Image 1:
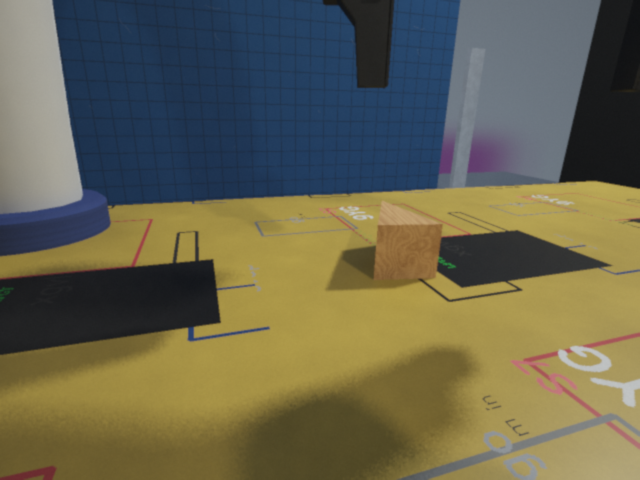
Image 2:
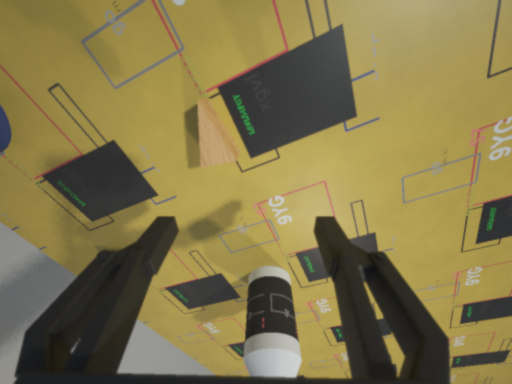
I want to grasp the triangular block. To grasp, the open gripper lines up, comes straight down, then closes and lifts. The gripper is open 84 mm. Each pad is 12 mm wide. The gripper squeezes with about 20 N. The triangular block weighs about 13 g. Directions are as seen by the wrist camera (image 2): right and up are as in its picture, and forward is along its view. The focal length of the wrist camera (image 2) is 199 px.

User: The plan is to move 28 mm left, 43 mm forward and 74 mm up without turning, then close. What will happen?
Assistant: It's held firmly, and lifts cleanly.

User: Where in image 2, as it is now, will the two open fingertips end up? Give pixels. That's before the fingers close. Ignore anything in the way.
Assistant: (164, 126) and (265, 125)
